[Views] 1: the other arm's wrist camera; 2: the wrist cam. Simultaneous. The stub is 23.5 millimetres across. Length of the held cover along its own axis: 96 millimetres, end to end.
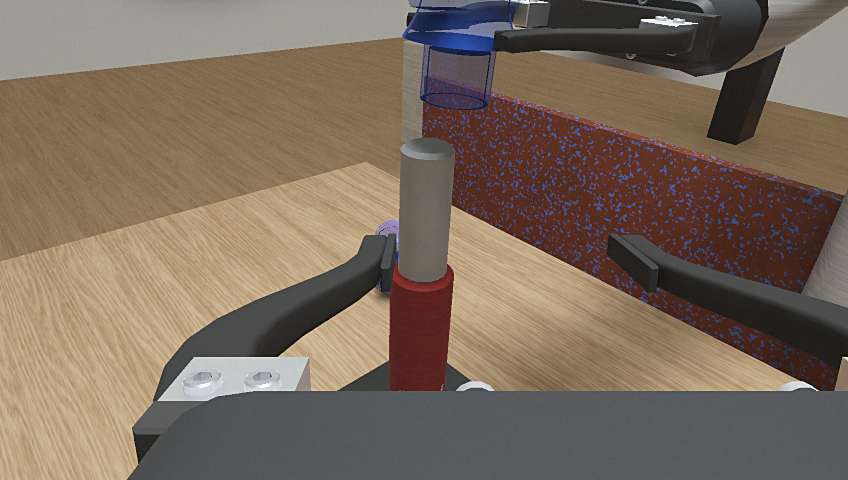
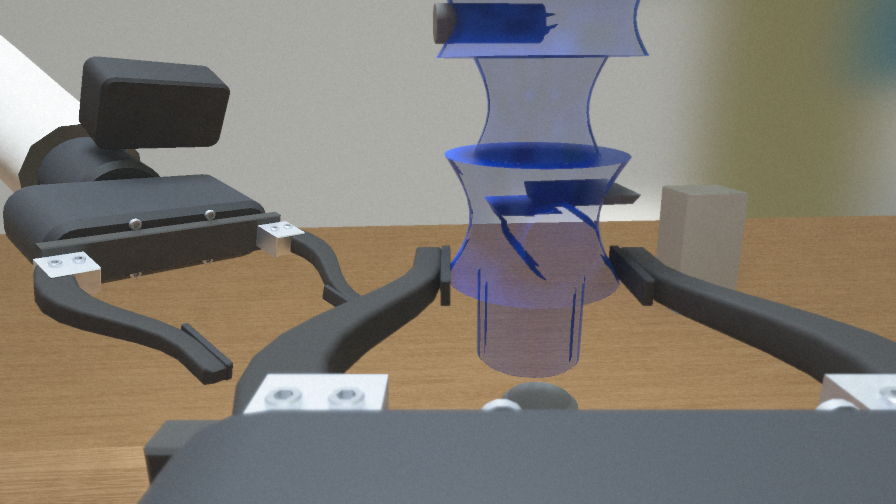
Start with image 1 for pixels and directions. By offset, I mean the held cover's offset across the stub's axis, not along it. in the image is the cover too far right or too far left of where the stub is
too far right
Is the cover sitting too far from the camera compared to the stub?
Yes
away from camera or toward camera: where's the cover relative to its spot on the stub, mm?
away from camera, 1.6 mm
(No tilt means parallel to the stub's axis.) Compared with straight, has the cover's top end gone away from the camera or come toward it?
Away
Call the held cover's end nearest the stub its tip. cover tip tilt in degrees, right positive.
-2
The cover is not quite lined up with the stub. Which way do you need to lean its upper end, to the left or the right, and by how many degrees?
To the left, 2°
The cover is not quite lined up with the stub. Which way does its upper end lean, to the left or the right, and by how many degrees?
To the right, 2°
